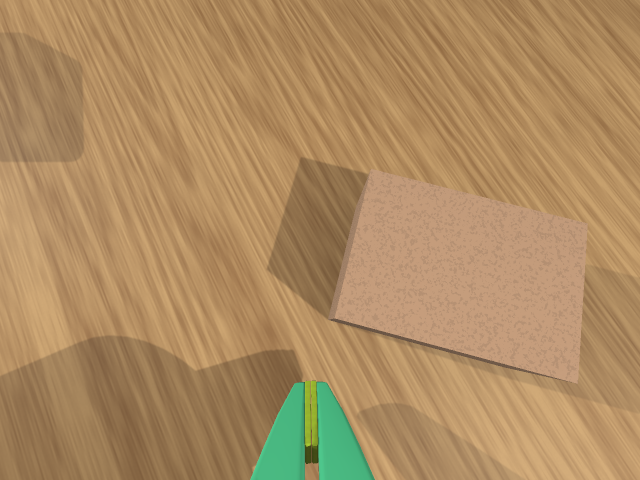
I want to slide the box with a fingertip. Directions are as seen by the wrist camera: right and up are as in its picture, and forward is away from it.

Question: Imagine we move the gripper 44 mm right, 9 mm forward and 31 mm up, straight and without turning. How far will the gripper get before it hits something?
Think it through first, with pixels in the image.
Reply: Path of the gripper's tip: [310, 389] to [431, 293]
Height above the table: 15 mm to 15 mm
After 26 mm, a finger hits the box at [387, 333].
Answer: About 26 mm

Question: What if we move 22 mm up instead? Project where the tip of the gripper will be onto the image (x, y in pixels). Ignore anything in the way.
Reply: [310, 325]

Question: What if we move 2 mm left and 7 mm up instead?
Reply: [304, 369]

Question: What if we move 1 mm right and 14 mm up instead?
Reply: [314, 348]

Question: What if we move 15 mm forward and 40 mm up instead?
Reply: [311, 267]

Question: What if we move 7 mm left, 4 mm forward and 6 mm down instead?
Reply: [289, 401]

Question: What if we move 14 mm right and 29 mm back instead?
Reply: [363, 438]

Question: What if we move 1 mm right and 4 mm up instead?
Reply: [313, 377]
